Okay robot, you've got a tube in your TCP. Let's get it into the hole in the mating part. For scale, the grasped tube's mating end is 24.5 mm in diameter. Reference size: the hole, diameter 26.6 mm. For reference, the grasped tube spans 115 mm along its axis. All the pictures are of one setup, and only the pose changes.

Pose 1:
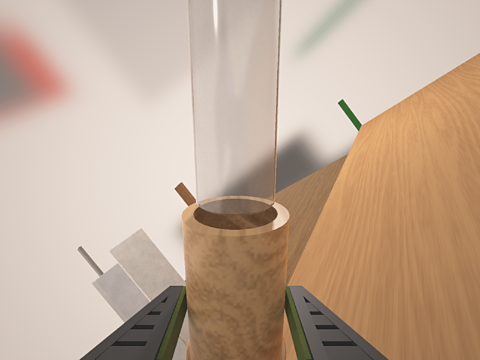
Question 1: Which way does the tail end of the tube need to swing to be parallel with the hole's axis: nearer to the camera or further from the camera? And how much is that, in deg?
0°
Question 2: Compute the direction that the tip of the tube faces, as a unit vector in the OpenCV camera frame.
[0.00, 0.97, 0.23]
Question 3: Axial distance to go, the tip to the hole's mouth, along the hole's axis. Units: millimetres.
3 mm

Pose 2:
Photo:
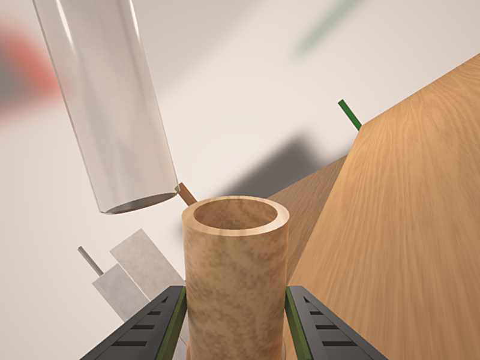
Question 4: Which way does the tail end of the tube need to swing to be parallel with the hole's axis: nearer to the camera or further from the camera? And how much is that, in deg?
Nearer, 7°
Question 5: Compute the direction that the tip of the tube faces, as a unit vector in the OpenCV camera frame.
[0.20, 0.97, 0.15]
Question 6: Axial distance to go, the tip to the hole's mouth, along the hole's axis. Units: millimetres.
3 mm

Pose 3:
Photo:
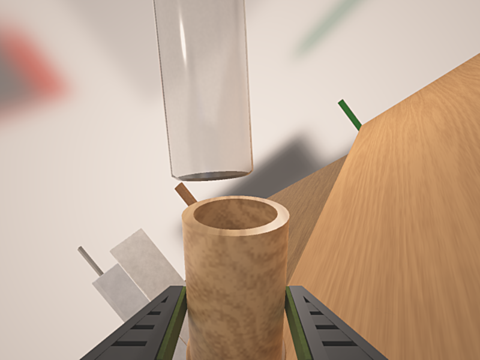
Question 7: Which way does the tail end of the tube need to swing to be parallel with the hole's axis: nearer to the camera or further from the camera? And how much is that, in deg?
Nearer, 5°
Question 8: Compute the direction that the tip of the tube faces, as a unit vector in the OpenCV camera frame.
[0.06, 0.99, 0.15]
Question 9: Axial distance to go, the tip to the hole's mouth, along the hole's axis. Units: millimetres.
12 mm

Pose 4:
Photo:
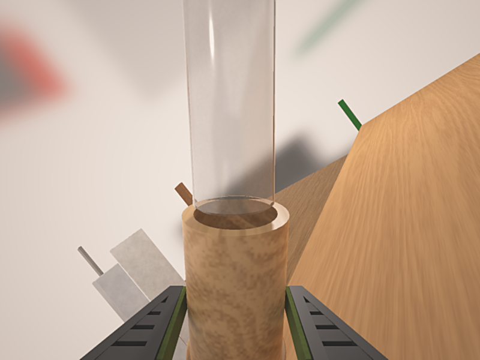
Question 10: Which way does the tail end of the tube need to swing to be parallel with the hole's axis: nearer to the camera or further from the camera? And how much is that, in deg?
Nearer, 4°
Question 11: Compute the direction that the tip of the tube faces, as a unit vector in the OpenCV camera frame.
[0.02, 0.99, 0.17]
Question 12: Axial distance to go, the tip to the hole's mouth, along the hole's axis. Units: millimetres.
3 mm

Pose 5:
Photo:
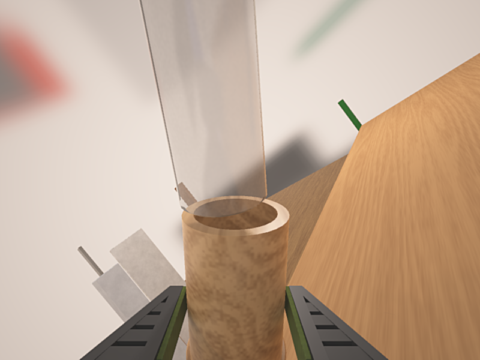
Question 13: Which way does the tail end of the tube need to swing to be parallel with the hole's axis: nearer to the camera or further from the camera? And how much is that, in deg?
Further, 5°
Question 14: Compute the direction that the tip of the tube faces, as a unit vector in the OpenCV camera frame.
[0.10, 0.94, 0.32]
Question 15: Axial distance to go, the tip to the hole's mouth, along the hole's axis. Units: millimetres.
6 mm

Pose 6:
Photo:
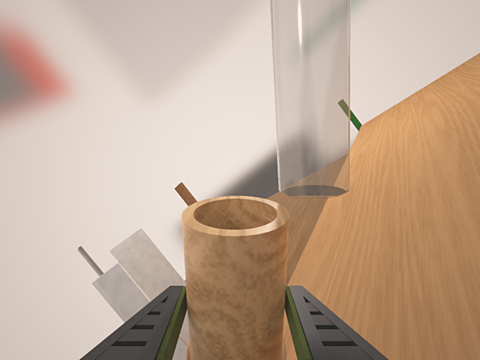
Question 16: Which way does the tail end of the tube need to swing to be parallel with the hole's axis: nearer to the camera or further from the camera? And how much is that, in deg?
Nearer, 3°
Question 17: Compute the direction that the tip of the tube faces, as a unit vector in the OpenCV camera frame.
[0.08, 0.98, 0.17]
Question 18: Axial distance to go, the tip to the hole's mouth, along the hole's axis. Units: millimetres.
3 mm

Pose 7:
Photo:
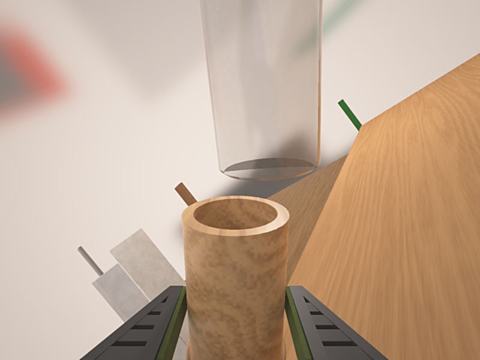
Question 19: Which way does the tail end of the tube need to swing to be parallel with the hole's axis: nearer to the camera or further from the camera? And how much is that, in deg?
Further, 4°
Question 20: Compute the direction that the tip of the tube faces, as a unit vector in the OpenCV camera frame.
[0.09, 0.95, 0.29]
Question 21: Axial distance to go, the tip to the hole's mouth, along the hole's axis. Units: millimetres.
16 mm

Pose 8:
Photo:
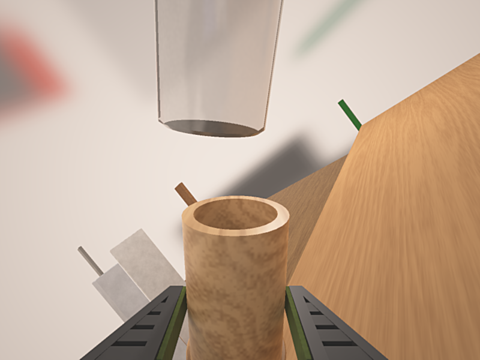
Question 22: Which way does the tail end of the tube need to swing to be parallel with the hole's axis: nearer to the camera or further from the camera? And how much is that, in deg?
Further, 9°
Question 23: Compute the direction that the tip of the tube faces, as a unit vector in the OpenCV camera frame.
[-0.10, 0.92, 0.37]
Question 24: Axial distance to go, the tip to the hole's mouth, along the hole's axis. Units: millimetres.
26 mm
